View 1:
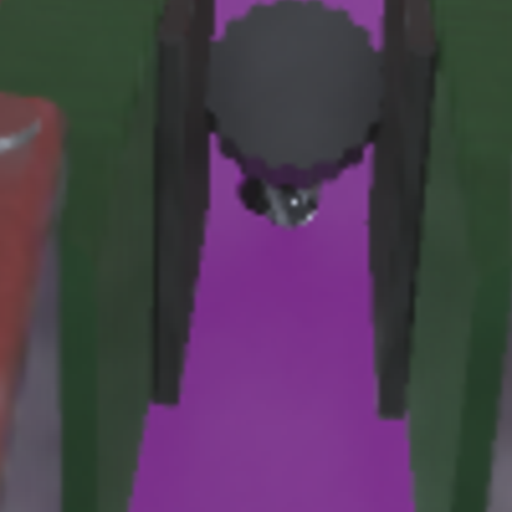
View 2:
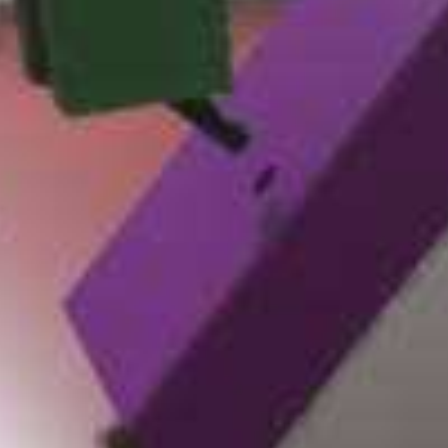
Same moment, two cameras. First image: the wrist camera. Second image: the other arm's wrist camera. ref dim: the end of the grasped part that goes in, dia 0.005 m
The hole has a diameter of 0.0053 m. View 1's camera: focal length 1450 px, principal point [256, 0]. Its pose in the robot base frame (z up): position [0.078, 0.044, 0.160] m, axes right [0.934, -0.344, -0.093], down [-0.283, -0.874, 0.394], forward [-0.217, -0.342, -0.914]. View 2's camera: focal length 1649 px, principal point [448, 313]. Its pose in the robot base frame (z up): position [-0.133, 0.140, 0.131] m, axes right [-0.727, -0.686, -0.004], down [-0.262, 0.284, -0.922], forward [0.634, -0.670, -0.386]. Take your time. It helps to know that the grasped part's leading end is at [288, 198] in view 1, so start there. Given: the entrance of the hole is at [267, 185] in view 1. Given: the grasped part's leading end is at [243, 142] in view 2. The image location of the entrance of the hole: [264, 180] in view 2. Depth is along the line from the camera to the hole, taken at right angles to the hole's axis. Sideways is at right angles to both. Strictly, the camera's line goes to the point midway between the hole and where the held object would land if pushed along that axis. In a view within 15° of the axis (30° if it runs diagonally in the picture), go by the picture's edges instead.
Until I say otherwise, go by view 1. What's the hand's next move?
Move the grasped part 1.8 mm to the left and 2.8 mm further from the camera. Then push it straight in.
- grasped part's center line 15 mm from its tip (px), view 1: [292, 135]
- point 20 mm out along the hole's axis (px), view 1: [267, 100]
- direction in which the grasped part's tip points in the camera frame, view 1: [0.01, 0.42, 0.91]
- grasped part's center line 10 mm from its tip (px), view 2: [191, 104]
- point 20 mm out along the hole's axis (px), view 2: [158, 104]
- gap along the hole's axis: 5.4 mm
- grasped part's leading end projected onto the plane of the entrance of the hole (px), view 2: [271, 162]
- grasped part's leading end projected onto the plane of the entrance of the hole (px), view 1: [287, 217]
